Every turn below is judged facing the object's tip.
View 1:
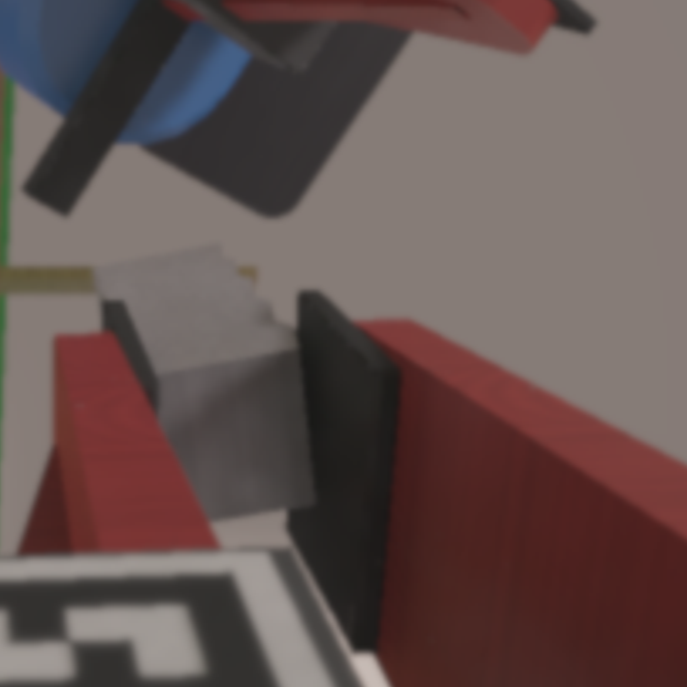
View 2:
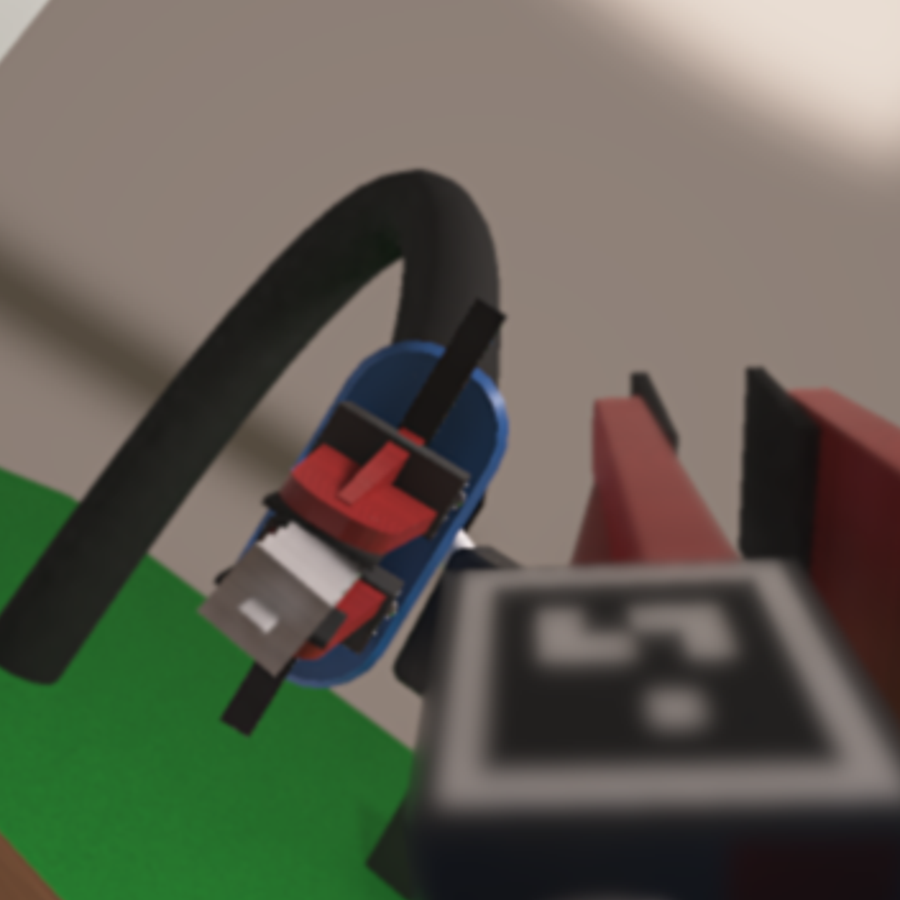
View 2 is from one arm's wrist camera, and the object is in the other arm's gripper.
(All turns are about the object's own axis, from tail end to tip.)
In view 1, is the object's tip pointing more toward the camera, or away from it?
away
